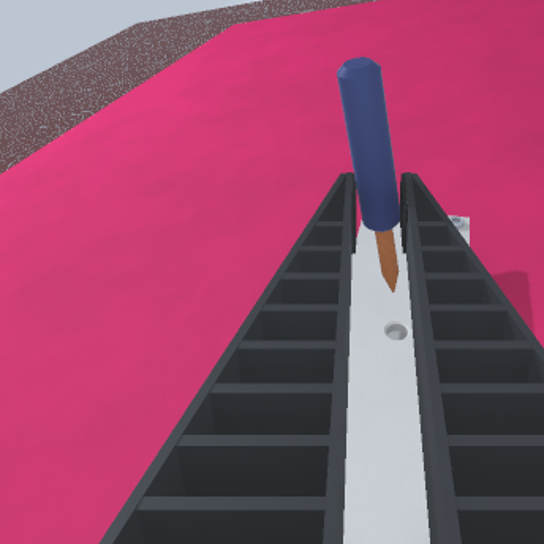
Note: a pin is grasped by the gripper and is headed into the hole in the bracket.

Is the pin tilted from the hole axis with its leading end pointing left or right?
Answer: right

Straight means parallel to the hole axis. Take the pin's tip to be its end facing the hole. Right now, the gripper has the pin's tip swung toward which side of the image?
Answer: Right

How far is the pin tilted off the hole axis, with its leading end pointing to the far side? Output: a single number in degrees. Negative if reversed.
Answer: 1

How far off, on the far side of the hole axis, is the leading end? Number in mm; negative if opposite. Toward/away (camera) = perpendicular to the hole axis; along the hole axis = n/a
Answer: 2.1

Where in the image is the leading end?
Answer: (393,291)

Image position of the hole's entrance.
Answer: (397,330)

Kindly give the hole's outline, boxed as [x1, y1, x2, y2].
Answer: [386, 322, 408, 338]

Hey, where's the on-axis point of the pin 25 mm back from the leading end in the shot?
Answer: (383,229)

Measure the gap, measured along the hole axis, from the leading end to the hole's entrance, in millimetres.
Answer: 14.4

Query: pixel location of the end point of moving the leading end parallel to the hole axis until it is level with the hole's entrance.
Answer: (392,325)
